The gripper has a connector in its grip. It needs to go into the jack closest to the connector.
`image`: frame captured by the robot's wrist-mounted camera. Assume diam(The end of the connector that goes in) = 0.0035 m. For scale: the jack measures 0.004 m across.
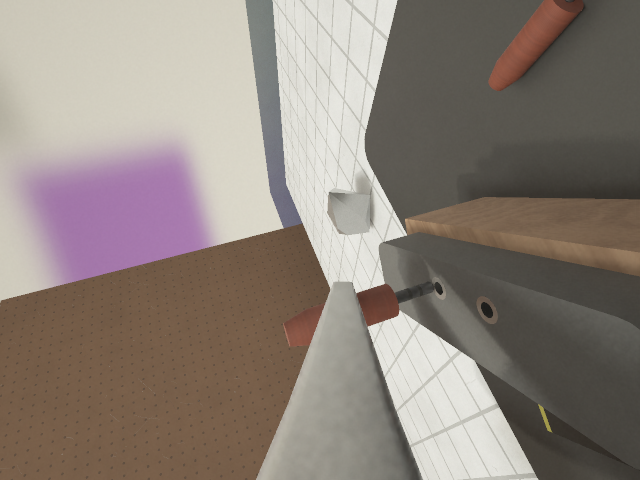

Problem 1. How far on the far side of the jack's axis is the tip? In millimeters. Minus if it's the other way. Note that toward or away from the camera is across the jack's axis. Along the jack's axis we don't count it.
+3
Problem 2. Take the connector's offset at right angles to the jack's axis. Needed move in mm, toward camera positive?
3 mm
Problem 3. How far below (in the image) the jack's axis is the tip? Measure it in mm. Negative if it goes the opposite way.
-1
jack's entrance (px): (438, 288)
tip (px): (431, 286)
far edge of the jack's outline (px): (435, 289)
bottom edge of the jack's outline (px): (441, 294)
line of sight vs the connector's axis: 62 degrees
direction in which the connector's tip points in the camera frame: [0.94, -0.26, 0.24]
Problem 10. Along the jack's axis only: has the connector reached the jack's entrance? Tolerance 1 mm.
yes
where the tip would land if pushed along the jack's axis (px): (432, 286)
